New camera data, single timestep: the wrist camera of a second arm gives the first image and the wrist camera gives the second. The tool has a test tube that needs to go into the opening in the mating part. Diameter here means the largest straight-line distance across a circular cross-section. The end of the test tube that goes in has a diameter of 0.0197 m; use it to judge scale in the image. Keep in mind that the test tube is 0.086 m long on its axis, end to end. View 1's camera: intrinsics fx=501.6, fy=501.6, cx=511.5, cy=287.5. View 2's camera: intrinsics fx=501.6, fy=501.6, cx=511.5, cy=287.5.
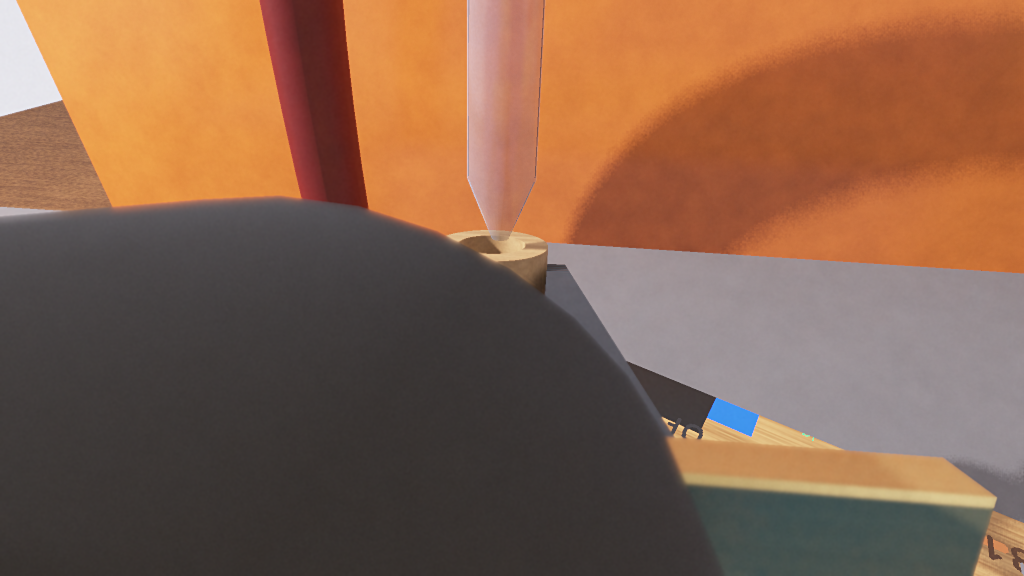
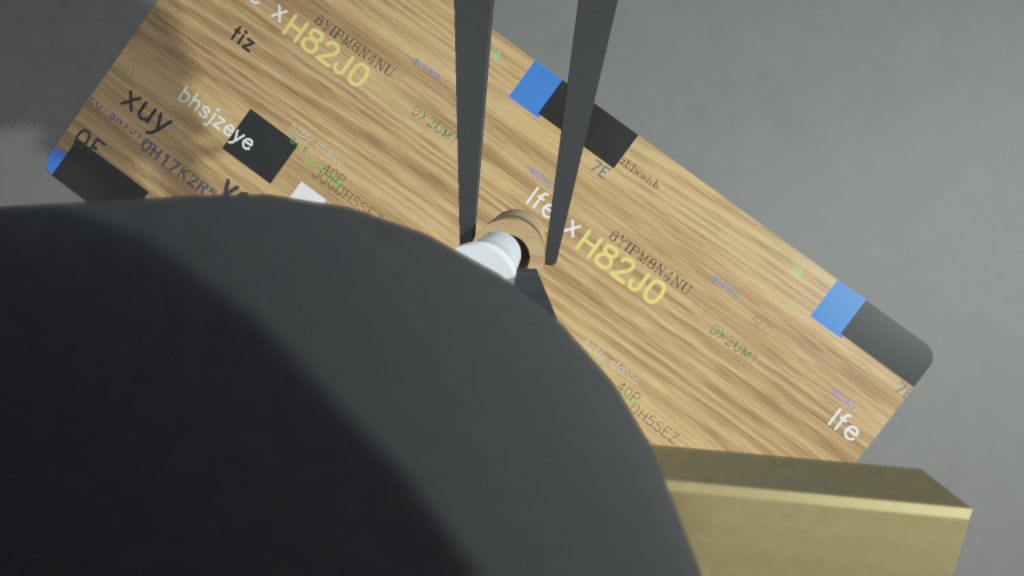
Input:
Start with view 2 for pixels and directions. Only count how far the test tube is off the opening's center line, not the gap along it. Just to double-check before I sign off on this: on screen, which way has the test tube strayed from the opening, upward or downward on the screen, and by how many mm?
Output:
Upward, 3.8 mm
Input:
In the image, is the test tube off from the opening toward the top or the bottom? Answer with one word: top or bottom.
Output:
top
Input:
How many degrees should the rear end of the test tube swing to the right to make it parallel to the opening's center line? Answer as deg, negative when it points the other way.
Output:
0
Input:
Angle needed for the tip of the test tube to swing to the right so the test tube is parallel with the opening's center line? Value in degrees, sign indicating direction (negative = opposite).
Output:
0
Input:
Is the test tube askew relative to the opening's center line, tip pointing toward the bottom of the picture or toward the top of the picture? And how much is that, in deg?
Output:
1° down
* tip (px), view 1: x=500, y=238
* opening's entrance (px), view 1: x=491, y=244
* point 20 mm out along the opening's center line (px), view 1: x=492, y=178
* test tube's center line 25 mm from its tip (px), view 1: x=502, y=152
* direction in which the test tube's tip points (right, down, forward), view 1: [-0.03, 0.93, 0.38]
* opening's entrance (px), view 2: x=507, y=257
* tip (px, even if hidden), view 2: x=501, y=249
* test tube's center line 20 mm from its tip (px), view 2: x=496, y=255
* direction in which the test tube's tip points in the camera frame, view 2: [0.07, -0.20, 0.98]
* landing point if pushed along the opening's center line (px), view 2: x=501, y=248
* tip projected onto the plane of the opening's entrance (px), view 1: x=499, y=247
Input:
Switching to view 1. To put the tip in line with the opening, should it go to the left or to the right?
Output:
left
